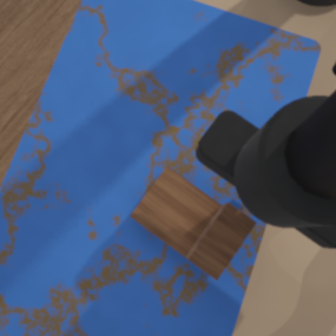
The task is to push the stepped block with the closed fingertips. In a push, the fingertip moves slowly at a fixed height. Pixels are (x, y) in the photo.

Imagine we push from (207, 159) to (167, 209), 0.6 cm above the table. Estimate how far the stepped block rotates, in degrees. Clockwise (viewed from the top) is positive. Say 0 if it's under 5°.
-34
